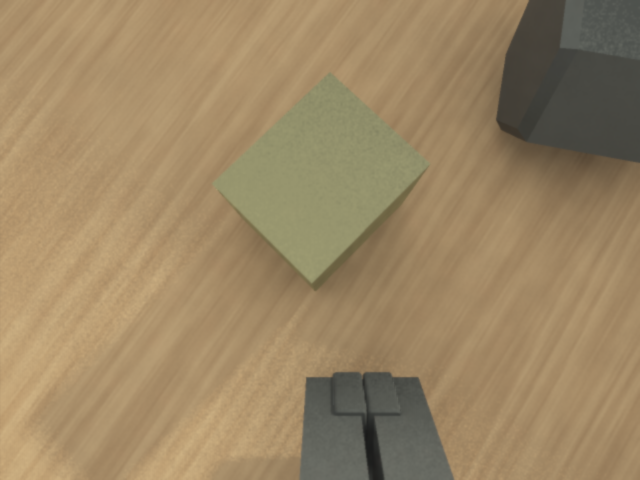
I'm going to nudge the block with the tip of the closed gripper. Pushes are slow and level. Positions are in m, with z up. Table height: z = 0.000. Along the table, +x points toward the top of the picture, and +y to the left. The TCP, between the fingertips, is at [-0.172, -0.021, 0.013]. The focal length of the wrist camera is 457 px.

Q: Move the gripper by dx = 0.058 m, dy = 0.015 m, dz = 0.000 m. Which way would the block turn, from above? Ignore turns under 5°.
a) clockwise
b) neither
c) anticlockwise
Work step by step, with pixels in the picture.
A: The push goes from [361, 403] to [306, 199].
In the picture, it goes mostly up.
The center of mass is at [321, 195]. Projected to the push's height, it's at [321, 201].
The push's line passes left of the center of mass.
Pushing up, left of the center of mass, turns it clockwise.
Answer: a
